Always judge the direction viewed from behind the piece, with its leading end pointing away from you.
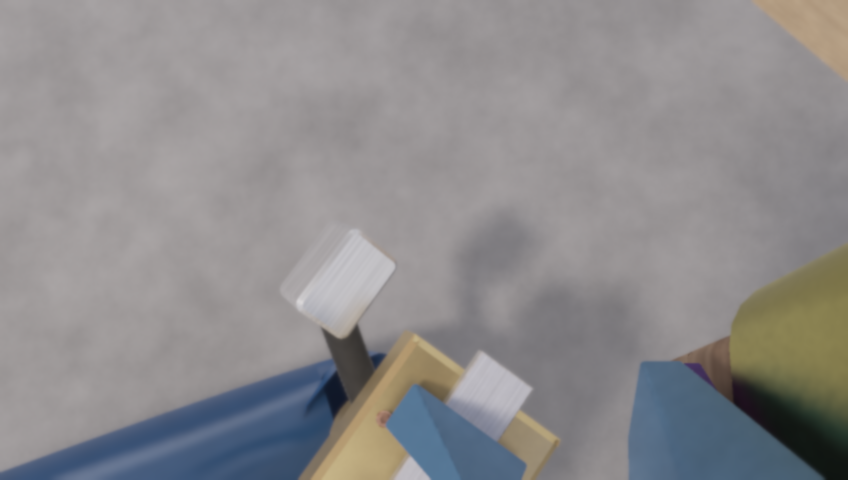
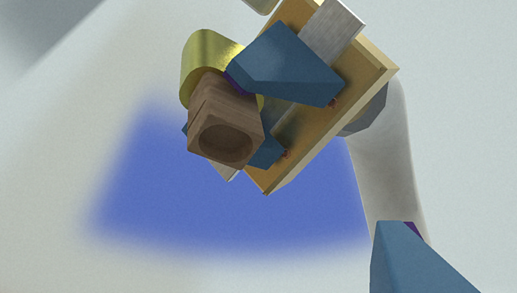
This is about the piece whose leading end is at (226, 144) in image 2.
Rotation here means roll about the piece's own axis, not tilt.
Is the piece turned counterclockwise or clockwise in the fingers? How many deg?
4° clockwise
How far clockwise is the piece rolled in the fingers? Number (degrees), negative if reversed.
4
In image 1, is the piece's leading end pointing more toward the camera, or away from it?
away
